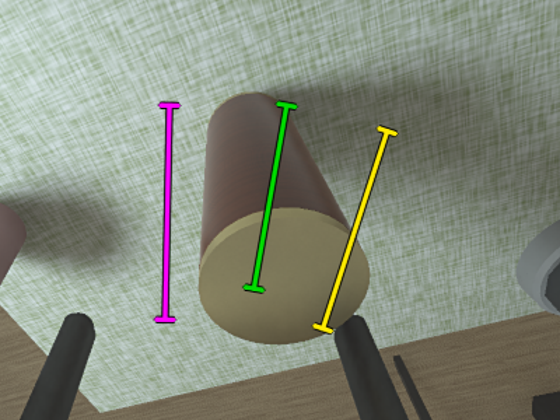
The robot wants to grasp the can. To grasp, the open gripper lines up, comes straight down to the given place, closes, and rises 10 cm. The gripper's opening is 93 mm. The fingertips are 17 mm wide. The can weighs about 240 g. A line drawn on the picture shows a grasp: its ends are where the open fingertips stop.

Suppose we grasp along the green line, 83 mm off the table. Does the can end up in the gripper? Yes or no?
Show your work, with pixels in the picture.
Open fingertips: [253, 288] and [286, 105]
Way in: clear.
The fingers overlap it by 51 mm from their tips.
Width at the pads: 53 mm
Once gripped, the pads press on it head-on.
Weight: about 240 g
Center of mass: [260, 185], 2 mm horizontally from the middle of where it's gripped
The pads can hold that.
Answer: Yes
